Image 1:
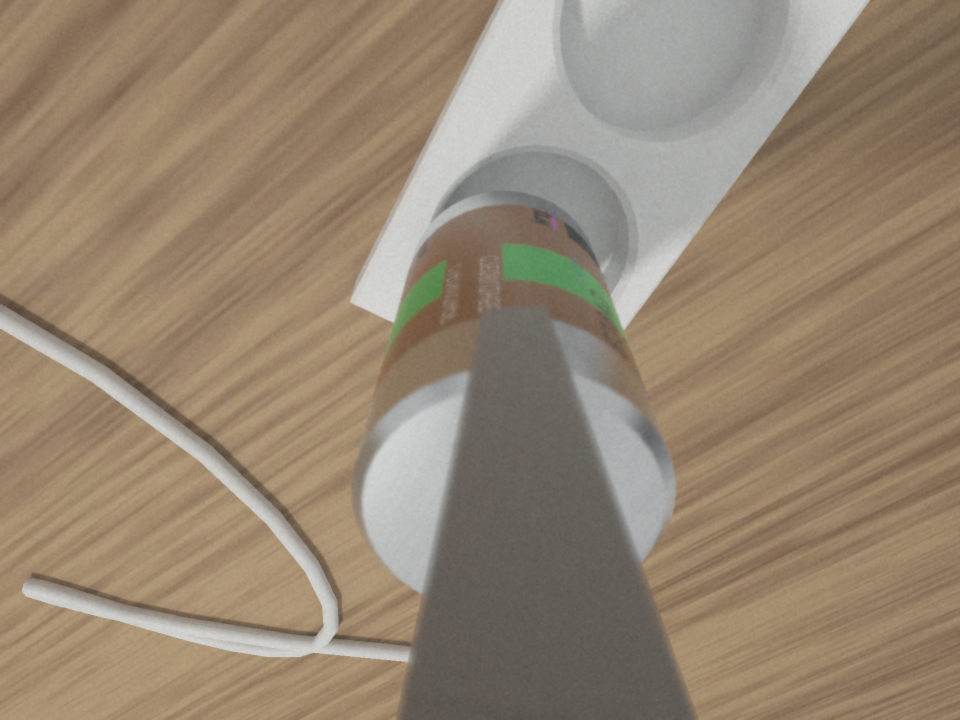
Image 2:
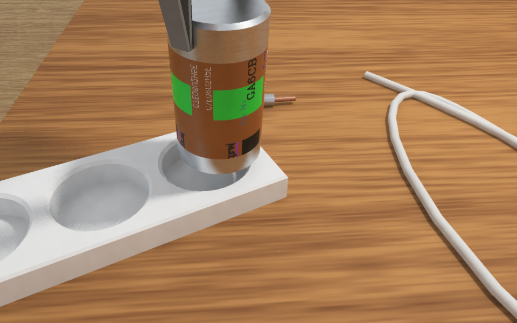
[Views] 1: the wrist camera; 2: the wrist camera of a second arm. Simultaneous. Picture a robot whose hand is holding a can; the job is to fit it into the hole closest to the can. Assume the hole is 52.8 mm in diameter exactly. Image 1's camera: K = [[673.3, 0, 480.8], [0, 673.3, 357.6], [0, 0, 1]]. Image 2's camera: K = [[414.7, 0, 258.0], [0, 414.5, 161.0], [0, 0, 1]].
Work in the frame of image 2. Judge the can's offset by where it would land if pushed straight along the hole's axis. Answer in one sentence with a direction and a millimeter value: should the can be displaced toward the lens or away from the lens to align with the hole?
It should be displaced 2.2 mm away from the lens.
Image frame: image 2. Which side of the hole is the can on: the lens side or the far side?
the lens side
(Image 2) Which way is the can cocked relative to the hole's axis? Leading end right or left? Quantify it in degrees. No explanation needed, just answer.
left, 2°
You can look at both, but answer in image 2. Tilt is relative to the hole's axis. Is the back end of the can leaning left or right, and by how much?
Right, 2°
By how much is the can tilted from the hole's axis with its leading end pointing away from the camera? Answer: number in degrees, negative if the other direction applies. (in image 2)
2
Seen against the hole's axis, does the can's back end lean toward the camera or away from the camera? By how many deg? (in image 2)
toward, 2°
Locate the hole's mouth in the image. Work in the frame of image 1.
(532, 253)
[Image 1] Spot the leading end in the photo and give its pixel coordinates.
(503, 281)
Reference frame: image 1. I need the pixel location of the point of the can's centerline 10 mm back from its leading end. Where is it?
(503, 297)
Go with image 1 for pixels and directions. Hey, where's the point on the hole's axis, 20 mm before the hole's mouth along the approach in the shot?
(540, 284)
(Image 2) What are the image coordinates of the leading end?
(219, 148)
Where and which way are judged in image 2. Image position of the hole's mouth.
(205, 158)
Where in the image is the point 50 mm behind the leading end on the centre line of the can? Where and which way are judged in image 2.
(218, 74)
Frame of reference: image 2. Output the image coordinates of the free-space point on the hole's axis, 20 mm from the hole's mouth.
(203, 132)
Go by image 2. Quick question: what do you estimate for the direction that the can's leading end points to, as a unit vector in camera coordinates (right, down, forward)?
[-0.06, 0.74, 0.67]
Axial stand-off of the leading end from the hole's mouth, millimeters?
8.8 mm
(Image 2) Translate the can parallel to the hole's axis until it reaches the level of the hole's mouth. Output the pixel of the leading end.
(220, 160)
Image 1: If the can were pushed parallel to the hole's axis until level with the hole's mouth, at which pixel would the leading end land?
(501, 267)
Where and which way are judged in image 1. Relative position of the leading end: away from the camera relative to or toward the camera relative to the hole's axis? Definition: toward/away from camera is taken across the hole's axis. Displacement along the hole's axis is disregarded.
away
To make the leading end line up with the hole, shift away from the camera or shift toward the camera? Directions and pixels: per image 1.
toward
